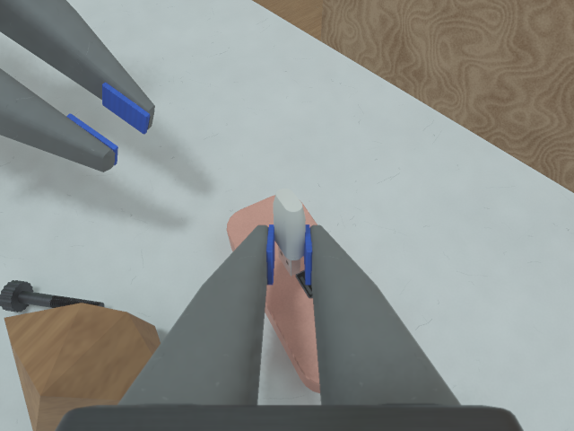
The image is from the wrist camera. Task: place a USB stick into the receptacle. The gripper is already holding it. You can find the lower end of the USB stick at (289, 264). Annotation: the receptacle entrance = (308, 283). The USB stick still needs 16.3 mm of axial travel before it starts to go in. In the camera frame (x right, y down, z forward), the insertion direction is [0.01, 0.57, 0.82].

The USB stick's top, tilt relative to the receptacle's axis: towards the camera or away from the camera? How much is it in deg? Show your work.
Bottom at (289, 264)
30 mm back along its center line: (289, 214)
If it were straight, that would be at (287, 225)
The difference has a component of 11.9 px away from the camera
At about 2.24 px/mm, that's 11.9 / 2.24 = 5.3 mm
Its top leans asin(5.3 / 30) = 10° that way, so its bottom points towards the camera
So: Away, 10°
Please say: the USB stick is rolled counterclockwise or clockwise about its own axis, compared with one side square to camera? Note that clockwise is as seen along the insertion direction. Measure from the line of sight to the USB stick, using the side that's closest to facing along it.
Counterclockwise
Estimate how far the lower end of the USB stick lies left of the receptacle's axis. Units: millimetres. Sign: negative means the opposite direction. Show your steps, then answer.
Bottom at (289, 264), receptacle at (308, 283)
Gap along the axis ≈ 16.3 mm
Pushed straight in, it lands at (289, 281)
Its miss has a component of 18.5 px left
Scale that way ≈ 2.19 px/mm
Offset = 18.5 / 2.19 = 8.4 mm
So: +8.4
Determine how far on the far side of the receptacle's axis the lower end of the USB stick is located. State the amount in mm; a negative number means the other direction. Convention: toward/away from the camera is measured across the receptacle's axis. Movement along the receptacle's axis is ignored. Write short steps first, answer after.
Bottom at (289, 264), receptacle at (308, 283)
Gap along the axis ≈ 16.3 mm
Pushed straight in, it lands at (289, 281)
Its miss has a component of 2.2 px away from the camera
Scale that way ≈ 2.0 px/mm
Offset = 2.2 / 2.0 = 1.1 mm
So: +1.1
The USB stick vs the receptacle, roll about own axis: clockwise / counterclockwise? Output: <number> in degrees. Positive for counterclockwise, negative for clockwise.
-1
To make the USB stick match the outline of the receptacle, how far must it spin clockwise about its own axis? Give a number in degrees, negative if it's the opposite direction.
-1
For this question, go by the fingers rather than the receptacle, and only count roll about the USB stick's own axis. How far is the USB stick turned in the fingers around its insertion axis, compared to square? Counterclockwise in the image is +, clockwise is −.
27°
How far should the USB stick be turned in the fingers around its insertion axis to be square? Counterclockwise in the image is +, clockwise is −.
-27°
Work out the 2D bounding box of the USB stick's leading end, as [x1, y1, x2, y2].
[278, 252, 300, 276]
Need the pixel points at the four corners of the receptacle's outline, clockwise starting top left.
(296, 275), (306, 270), (319, 292), (310, 297)
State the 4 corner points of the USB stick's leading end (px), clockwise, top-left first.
(278, 256), (287, 252), (300, 272), (290, 276)
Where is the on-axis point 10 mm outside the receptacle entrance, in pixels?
(308, 273)
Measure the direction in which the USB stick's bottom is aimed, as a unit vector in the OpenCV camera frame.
[0.00, 0.70, 0.71]
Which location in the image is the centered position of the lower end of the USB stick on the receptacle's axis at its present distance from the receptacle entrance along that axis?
(308, 267)
